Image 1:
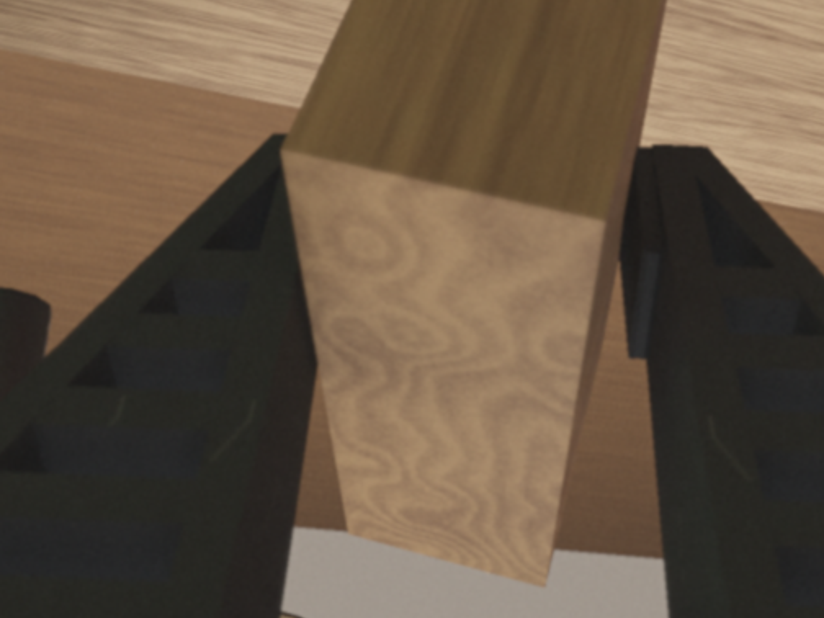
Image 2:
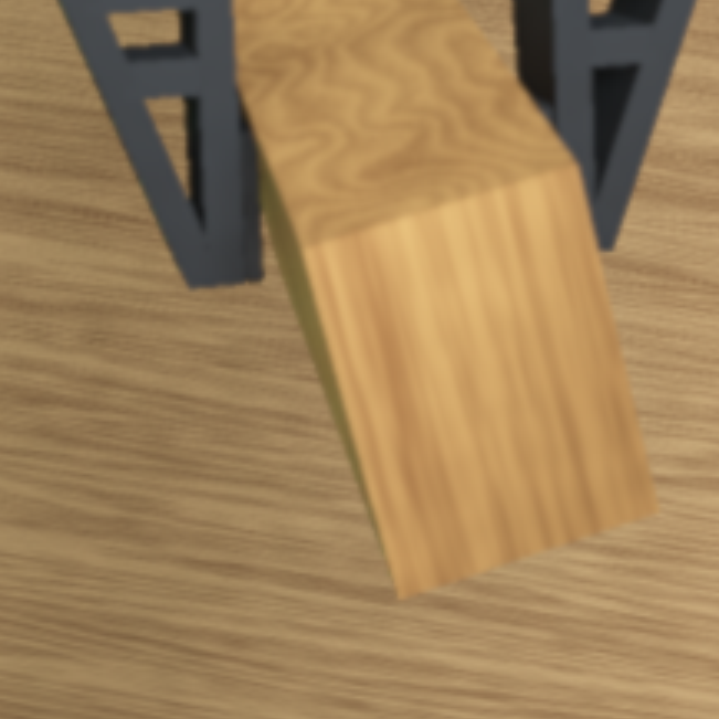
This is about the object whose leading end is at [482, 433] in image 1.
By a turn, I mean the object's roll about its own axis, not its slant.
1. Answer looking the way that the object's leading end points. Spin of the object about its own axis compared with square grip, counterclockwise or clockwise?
Clockwise

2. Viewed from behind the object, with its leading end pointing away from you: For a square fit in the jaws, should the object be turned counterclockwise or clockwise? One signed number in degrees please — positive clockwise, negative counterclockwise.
-13

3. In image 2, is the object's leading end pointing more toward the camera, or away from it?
Toward

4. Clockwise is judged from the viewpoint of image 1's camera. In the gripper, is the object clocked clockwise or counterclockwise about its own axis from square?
Clockwise

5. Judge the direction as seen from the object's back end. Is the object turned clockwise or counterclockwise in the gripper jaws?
Clockwise

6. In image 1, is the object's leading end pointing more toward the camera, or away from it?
Away
